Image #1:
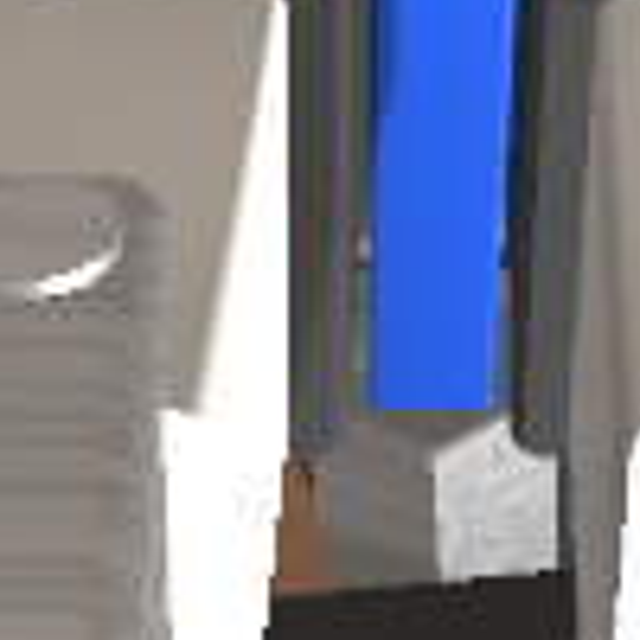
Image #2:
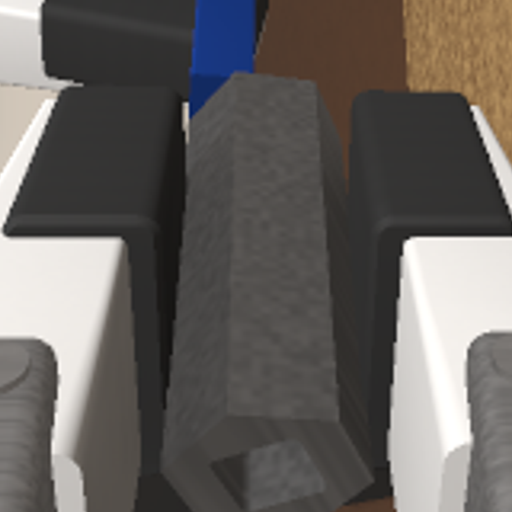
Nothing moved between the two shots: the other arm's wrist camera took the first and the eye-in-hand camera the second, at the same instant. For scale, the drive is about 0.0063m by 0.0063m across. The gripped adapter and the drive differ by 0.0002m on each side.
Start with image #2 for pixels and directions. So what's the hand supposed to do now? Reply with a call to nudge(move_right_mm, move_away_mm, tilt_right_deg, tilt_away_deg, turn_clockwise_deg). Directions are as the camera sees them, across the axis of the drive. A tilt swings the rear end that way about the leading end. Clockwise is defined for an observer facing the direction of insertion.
nudge(-4.5, -0.5, 0, 4, 27)
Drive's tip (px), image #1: (431, 362)
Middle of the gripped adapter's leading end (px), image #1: (427, 341)
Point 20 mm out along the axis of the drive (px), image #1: (423, 592)
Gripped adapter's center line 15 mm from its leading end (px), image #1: (439, 511)
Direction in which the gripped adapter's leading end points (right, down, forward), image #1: [0.03, -0.79, -0.61]
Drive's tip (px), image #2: (221, 100)
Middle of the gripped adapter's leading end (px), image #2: (265, 129)
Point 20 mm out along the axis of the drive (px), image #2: (214, 243)
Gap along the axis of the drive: 3.7 mm
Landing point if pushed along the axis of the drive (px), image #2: (265, 105)
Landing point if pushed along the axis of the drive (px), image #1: (429, 296)
